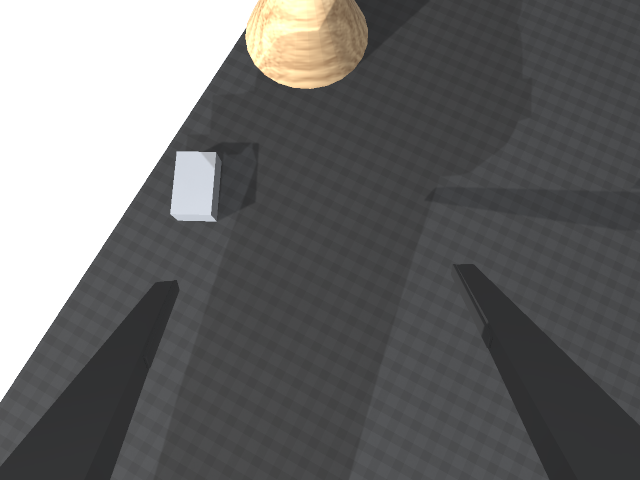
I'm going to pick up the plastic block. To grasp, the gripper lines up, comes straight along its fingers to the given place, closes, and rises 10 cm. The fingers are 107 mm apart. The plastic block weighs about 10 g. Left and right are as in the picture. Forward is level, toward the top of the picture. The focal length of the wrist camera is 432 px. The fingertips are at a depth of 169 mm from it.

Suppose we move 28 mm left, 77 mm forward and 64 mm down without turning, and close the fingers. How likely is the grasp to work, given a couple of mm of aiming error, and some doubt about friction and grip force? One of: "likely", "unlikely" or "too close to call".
too close to call

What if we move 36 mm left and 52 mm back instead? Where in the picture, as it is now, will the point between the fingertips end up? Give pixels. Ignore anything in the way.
(215, 418)

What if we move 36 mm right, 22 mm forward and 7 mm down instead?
(401, 227)

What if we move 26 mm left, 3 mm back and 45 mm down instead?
(263, 296)
